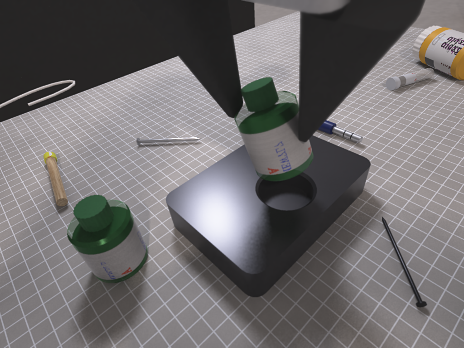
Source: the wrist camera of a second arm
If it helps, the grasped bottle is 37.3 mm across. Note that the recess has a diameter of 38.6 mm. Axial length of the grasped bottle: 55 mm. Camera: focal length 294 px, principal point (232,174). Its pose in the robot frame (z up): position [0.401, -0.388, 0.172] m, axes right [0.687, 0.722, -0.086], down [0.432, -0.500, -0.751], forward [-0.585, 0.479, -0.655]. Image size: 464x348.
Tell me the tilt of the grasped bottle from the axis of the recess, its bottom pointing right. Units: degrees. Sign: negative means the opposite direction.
19

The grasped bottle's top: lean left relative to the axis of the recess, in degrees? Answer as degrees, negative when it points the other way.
19

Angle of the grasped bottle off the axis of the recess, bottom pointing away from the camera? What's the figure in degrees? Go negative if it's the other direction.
-7

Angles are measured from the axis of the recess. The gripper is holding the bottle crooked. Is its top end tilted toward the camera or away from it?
away

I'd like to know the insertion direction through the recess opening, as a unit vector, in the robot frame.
[0.00, 0.00, -1.00]

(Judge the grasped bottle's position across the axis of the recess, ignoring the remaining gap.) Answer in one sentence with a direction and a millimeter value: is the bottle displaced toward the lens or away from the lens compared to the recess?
It is displaced 3.8 mm toward the lens.

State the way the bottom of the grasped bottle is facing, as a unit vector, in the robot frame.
[0.32, 0.10, -0.94]

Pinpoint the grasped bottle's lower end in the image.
(284,165)

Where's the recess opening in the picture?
(285,187)

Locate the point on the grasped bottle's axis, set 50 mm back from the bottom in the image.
(259,92)

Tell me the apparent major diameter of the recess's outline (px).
56 px

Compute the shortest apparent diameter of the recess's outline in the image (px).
38 px

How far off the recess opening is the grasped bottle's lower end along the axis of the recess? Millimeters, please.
23.7 mm

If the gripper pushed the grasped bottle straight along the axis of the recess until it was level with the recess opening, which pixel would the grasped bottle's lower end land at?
(283,191)

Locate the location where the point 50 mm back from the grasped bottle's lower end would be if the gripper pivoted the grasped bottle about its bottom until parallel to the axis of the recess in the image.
(287,92)
